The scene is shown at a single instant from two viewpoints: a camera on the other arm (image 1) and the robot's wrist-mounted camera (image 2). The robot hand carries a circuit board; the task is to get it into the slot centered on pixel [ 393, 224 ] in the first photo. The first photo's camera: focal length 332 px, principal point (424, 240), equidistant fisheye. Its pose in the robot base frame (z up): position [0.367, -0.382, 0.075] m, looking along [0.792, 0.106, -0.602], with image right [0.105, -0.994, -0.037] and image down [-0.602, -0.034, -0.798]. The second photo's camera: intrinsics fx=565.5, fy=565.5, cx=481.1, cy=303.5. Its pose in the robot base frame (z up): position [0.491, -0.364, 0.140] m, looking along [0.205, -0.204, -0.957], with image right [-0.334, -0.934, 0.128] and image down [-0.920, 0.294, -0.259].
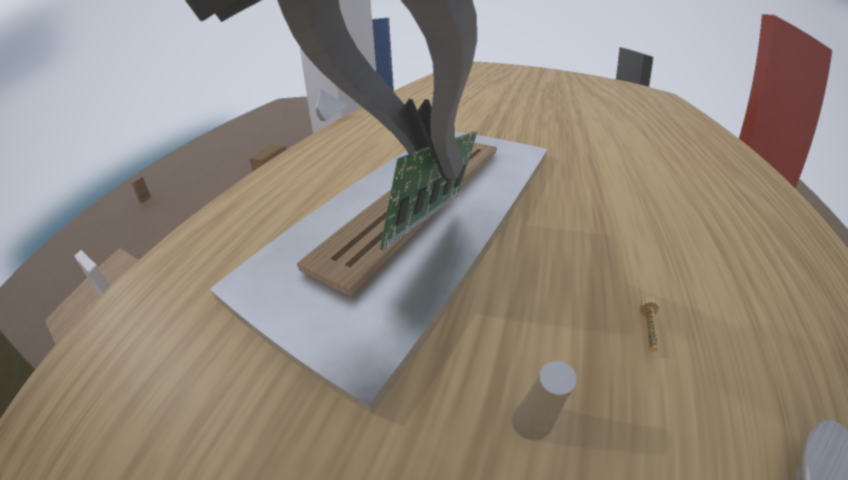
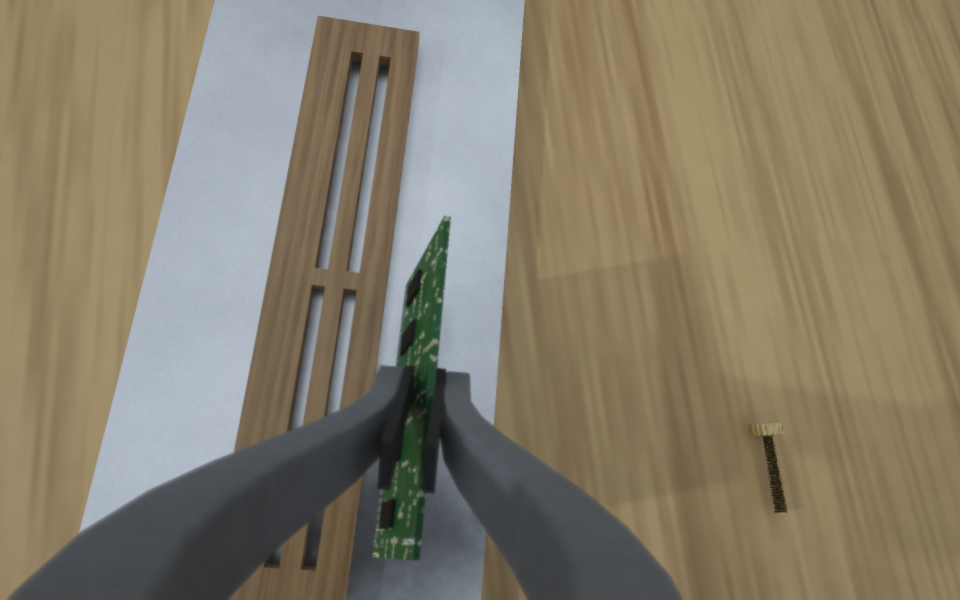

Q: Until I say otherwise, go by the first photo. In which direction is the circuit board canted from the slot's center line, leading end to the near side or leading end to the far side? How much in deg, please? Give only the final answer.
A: 0°
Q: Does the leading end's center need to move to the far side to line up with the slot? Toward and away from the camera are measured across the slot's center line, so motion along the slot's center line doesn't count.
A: Yes
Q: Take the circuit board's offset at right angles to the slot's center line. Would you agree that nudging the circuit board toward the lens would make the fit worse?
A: Yes
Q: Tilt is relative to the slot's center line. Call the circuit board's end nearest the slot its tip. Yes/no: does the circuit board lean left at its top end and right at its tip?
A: no
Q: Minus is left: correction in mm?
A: -16.1 mm
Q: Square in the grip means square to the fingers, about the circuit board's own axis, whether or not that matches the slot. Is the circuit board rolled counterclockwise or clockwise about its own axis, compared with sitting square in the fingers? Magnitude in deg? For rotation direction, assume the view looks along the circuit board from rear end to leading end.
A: Counterclockwise, 1°
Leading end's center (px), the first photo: (425, 218)
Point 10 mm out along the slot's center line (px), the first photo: (392, 207)
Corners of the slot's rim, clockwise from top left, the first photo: (344, 265), (426, 191), (432, 193), (350, 267)
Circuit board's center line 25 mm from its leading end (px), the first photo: (437, 173)
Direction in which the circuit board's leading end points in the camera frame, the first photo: [-0.22, 0.80, 0.57]
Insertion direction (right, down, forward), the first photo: [0.04, 0.80, 0.60]
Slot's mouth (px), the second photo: (330, 420)
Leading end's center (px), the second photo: (393, 408)
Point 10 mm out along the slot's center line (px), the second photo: (325, 417)
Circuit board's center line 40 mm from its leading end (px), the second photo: (432, 366)
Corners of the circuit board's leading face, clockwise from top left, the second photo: (404, 290), (410, 291), (379, 550), (372, 550)
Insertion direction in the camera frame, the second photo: [-0.13, 0.26, 0.96]
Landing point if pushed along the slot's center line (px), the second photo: (393, 410)
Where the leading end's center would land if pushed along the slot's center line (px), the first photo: (425, 228)
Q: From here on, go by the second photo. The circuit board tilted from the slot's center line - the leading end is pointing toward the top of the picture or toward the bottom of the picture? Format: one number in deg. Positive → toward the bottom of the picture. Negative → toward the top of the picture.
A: +8
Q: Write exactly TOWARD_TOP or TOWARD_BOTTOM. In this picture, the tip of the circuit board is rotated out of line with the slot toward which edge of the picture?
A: TOWARD_BOTTOM
